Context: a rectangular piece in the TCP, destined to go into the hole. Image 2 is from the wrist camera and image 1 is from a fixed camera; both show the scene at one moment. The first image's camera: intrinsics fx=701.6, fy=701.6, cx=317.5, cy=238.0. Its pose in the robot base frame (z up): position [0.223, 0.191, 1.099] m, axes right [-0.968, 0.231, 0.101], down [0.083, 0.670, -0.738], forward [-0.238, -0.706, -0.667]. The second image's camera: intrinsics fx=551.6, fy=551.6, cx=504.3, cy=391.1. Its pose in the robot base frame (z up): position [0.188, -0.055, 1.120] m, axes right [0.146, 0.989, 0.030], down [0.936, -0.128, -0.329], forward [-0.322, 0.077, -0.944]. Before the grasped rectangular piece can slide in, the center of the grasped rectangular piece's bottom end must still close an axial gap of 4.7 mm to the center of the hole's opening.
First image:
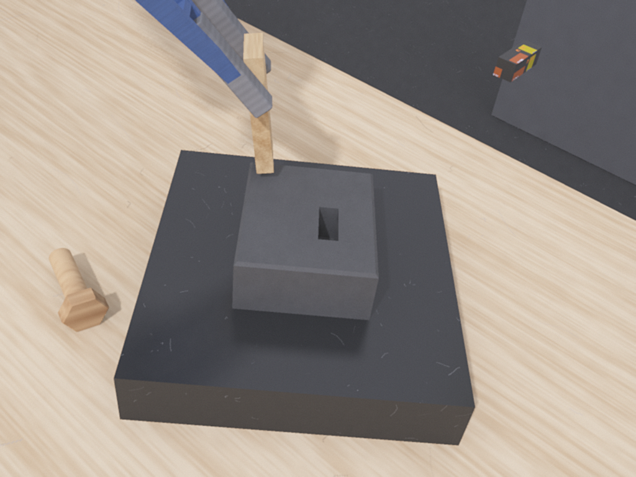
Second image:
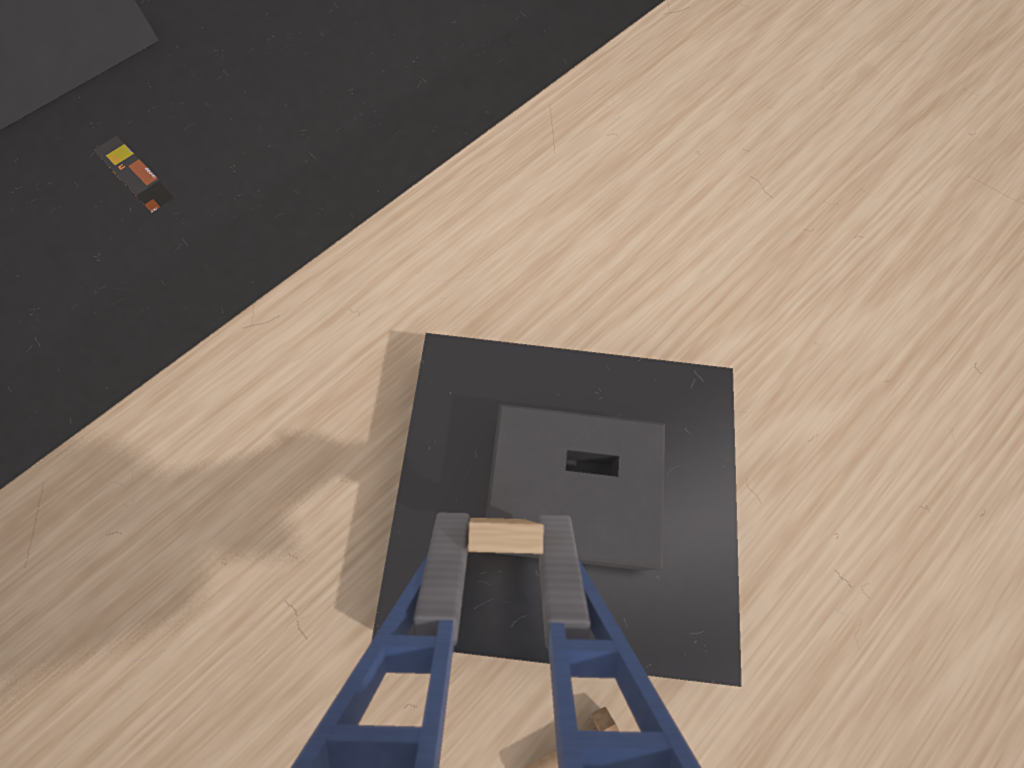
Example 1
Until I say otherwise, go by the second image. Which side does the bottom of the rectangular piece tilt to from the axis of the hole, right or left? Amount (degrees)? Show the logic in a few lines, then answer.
Bottom at [497, 528]
50 mm back along its center line: [505, 537]
If it were straight, that would be at [500, 511]
The difference has a component of 5.0 px right
At about 3.81 px/mm, that's 5.0 / 3.81 = 1.3 mm
Its top leans asin(1.3 / 50) = 1° that way, so its bottom points left
So: Left, 1°

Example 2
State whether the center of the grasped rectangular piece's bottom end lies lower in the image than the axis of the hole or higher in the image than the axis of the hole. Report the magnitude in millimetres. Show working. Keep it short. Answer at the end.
Bottom at [497, 528], hole at [592, 463]
Gap along the axis ≈ 4.7 mm
Pushed straight in, it lands at [496, 530]
Its miss has a component of 67.3 px down in the image
Scale that way ≈ 2.75 px/mm
Offset = 67.3 / 2.75 = 24.5 mm
So: Lower, 24.5 mm

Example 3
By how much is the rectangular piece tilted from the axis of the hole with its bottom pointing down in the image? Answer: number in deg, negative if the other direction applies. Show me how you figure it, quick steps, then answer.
Bottom at [497, 528]
50 mm back along its center line: [505, 537]
If it were straight, that would be at [500, 511]
The difference has a component of 25.9 px down in the image
At about 3.9 px/mm, that's 25.9 / 3.9 = 6.6 mm
Its top leans asin(6.6 / 50) = 8° that way, so its bottom points up in the image
So: -8

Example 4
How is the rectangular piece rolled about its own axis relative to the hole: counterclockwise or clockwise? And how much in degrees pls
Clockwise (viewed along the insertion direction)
Counterclockwise, 5°
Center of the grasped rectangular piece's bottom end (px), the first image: [265, 159]
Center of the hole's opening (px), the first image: [328, 223]
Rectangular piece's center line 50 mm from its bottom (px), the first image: [254, 54]
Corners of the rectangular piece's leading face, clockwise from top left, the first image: [256, 146], [272, 145], [273, 172], [256, 173]
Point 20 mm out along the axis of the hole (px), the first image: [334, 184]
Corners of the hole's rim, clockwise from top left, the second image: [566, 449], [619, 455], [618, 477], [565, 470]
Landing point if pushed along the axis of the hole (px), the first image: [264, 168]
